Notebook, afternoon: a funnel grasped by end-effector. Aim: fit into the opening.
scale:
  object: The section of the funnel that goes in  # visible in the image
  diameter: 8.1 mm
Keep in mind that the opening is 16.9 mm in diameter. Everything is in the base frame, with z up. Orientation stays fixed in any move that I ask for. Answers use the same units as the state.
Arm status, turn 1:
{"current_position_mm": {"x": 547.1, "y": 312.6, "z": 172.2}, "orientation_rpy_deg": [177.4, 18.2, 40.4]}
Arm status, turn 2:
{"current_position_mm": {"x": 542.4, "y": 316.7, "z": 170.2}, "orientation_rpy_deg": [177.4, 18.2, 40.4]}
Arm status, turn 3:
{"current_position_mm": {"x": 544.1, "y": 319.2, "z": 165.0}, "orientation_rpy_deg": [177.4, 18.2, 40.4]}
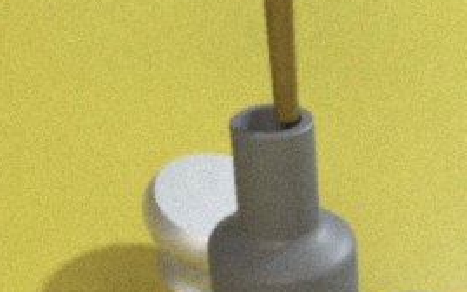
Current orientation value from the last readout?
[177.4, 18.2, 40.4]
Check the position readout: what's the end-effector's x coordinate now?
544.1
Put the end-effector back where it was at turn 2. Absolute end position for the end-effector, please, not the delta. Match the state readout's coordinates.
{"x": 542.4, "y": 316.7, "z": 170.2}
